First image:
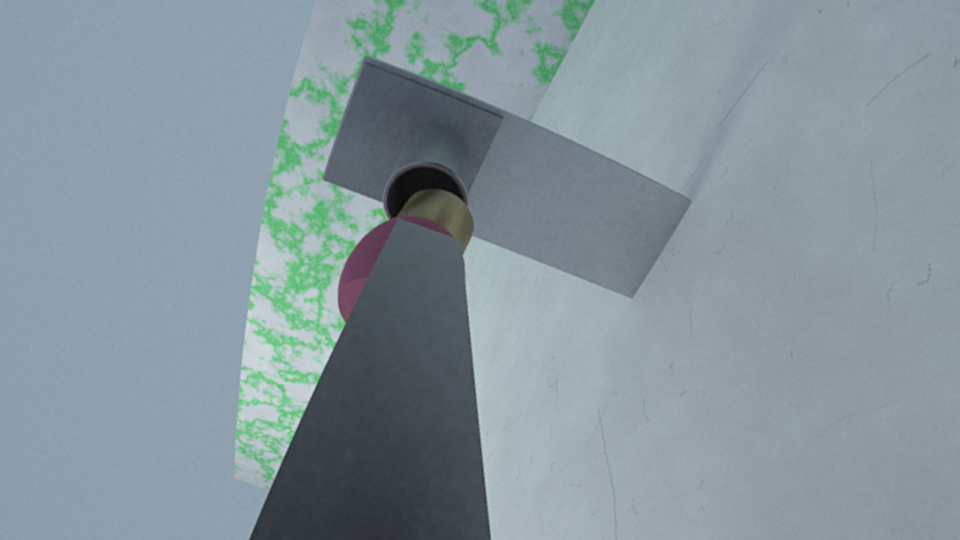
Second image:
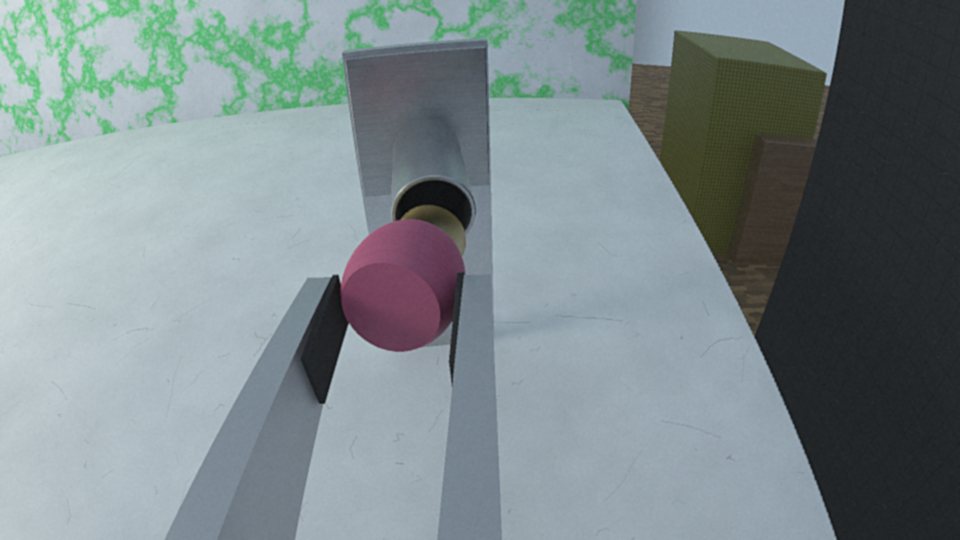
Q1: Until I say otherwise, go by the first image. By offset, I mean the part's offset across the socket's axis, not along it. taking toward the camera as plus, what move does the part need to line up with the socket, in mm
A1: +3 mm
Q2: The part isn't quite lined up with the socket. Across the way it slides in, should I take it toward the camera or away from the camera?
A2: toward
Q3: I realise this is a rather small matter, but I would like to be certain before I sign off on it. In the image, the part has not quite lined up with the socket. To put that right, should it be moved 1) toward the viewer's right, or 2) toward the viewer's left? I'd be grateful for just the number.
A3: 2
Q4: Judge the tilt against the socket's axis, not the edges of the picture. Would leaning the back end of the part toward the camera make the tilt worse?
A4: No
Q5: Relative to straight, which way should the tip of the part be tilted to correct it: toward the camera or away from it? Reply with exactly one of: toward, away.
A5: away
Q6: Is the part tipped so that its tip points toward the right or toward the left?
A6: Its tip points toward the right.
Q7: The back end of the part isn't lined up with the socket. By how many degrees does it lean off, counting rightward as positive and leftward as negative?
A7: -13°
